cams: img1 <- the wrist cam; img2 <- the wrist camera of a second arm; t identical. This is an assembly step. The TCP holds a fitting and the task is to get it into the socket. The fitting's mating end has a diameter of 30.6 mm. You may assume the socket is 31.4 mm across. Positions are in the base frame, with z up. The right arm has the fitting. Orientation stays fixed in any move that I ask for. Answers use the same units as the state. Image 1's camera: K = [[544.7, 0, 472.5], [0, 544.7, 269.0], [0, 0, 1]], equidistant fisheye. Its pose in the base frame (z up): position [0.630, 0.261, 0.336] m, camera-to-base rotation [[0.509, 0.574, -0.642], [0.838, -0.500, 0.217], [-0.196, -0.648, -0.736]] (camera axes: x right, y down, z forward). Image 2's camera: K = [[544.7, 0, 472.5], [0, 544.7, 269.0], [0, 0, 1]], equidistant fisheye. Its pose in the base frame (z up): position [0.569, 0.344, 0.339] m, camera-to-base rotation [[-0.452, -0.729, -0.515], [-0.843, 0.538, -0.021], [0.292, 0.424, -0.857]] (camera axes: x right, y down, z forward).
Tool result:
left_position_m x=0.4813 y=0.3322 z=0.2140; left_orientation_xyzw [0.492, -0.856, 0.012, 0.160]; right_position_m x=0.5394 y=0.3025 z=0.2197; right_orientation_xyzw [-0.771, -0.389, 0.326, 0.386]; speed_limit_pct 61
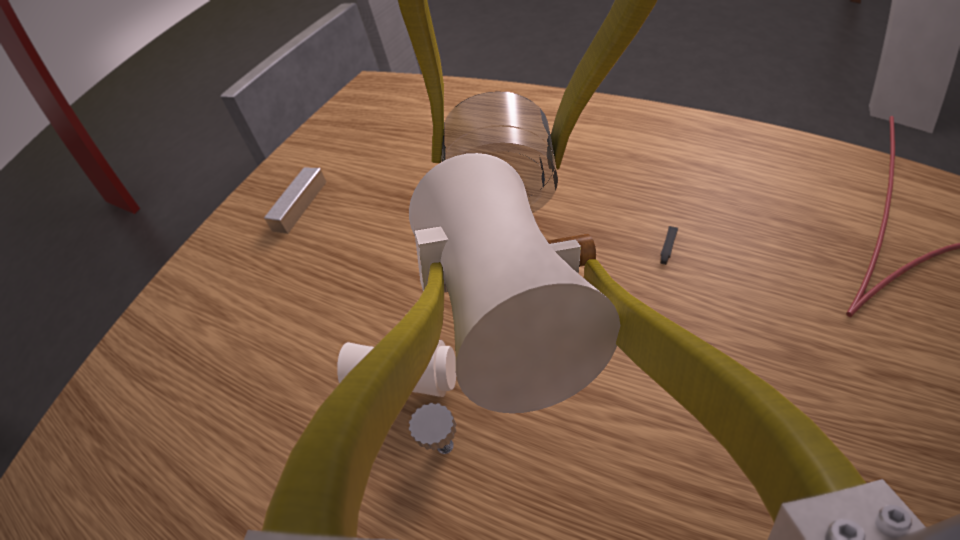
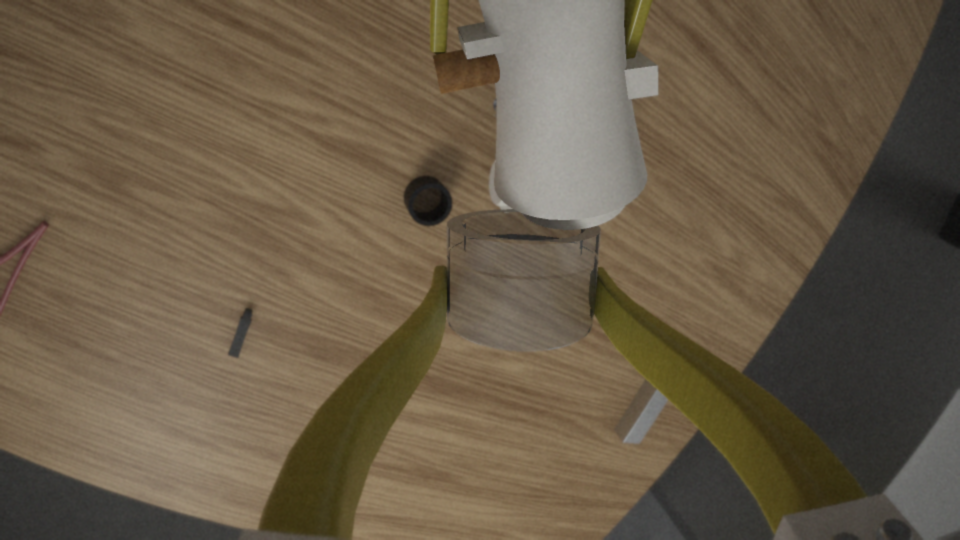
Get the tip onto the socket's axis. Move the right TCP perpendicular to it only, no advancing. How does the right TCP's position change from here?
x=0.0057 y=0.0104 z=-0.0037
